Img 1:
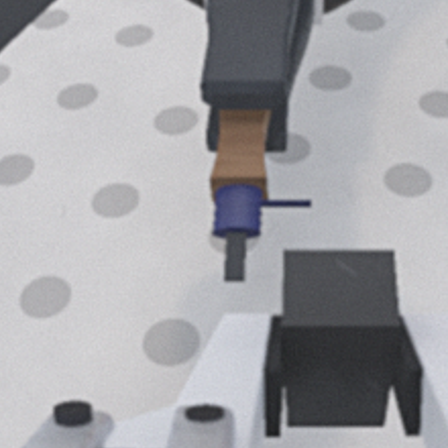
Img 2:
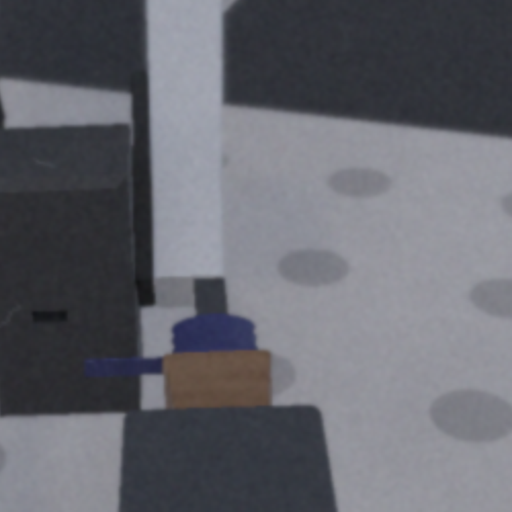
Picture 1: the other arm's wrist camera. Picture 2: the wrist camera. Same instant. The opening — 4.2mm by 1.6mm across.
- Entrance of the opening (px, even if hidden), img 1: (343, 309)
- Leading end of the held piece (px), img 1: (234, 280)
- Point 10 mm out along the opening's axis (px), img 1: (342, 265)
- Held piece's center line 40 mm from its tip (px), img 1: (243, 123)
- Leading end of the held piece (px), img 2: (209, 281)
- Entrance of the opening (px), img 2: (49, 316)
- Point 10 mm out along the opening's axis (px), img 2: (43, 363)
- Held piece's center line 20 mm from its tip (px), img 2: (217, 374)
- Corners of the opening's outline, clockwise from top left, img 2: (31, 311), (67, 310), (67, 321), (32, 322)
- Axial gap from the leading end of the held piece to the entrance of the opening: 2.3 mm
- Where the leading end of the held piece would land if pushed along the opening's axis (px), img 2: (208, 272)
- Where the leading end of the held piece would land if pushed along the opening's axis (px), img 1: (233, 291)
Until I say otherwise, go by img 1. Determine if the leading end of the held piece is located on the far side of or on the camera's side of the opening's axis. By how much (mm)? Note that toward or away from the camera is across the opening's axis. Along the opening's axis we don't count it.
Camera's side, 4.7 mm
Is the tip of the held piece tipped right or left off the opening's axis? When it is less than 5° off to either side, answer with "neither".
neither
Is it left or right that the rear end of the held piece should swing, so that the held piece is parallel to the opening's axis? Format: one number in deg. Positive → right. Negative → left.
1
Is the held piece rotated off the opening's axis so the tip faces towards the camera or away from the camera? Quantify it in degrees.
Away, 1°
